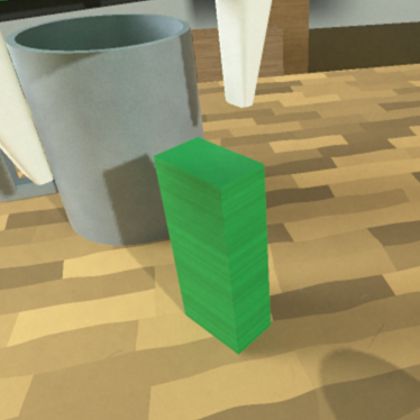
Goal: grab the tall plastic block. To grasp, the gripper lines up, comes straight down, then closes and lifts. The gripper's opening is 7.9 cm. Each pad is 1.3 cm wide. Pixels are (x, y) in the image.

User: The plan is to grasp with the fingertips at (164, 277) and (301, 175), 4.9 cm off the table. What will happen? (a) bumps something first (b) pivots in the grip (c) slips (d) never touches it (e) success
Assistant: e
